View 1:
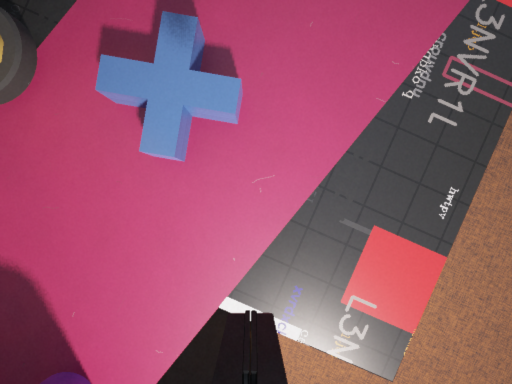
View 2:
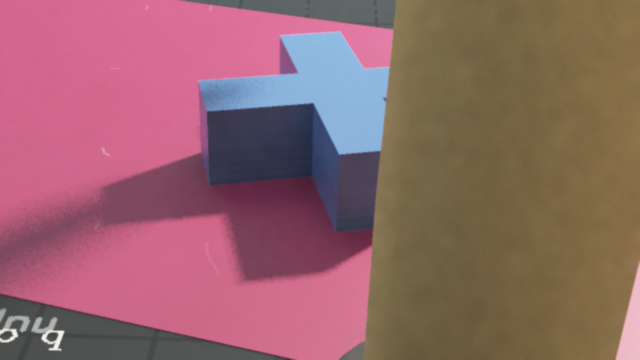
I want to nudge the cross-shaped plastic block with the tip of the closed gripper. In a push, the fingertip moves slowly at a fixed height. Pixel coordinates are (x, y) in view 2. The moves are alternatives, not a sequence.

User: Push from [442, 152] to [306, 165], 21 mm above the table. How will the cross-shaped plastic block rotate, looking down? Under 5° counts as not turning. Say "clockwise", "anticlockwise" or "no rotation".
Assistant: clockwise

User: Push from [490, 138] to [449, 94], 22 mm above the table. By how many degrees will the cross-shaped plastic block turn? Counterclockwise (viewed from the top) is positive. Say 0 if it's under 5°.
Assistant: 22

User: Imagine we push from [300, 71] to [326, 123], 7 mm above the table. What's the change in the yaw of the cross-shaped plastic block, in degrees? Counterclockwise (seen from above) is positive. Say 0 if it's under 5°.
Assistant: 0

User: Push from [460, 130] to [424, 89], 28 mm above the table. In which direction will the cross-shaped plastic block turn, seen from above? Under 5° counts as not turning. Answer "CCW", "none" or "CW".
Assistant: CCW

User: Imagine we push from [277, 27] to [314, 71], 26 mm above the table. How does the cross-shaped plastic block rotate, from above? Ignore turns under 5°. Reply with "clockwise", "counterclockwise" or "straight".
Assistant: straight

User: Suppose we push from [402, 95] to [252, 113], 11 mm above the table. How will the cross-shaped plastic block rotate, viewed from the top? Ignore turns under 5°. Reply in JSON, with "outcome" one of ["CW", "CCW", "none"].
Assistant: {"outcome": "CCW"}
